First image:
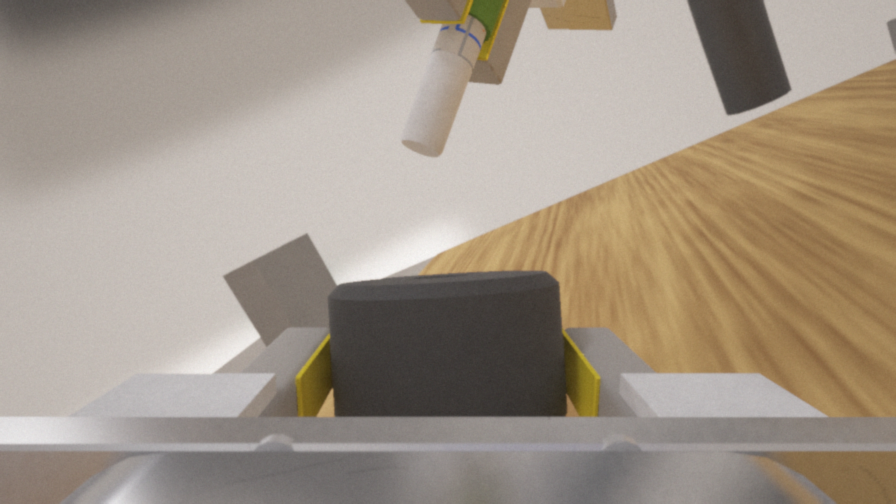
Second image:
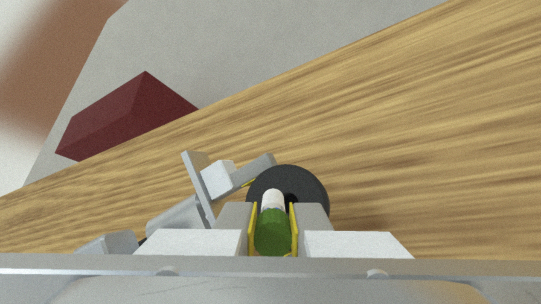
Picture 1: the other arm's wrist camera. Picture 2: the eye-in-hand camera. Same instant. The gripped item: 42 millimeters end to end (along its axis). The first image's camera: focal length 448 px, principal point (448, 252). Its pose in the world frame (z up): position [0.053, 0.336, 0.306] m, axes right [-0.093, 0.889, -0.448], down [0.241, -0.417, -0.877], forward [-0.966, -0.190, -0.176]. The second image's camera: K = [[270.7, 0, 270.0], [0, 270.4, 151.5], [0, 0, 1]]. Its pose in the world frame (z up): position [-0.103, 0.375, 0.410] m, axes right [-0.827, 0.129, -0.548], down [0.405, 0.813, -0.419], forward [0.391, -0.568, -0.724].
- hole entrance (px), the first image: (440, 276)
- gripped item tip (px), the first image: (420, 149)
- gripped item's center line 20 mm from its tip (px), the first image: (450, 65)
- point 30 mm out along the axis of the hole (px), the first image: (432, 140)
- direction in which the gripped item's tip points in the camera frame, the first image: [-0.34, 0.94, -0.06]
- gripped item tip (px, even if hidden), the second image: (273, 198)
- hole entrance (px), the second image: (288, 203)
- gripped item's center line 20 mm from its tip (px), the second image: (273, 214)
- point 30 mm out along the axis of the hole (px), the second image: (276, 202)
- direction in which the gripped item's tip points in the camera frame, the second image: [0.01, -0.14, 0.99]
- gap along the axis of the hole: 28 mm
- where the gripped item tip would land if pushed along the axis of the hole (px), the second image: (284, 199)
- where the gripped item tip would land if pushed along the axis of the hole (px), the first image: (427, 277)

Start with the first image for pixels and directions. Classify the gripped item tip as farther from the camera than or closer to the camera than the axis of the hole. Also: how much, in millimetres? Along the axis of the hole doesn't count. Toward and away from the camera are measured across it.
1 mm closer

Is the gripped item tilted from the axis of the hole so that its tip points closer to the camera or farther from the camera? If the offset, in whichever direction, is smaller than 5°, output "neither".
neither

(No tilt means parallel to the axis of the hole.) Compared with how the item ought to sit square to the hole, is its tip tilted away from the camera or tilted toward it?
Toward it

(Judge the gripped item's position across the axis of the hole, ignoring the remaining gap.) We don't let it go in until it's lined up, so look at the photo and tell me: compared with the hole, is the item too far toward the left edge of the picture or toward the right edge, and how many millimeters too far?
Toward the left edge, 3 mm

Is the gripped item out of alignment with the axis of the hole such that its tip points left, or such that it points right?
left

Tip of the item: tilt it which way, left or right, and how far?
23° to the right

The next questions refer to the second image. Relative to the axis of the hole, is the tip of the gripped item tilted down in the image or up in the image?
up
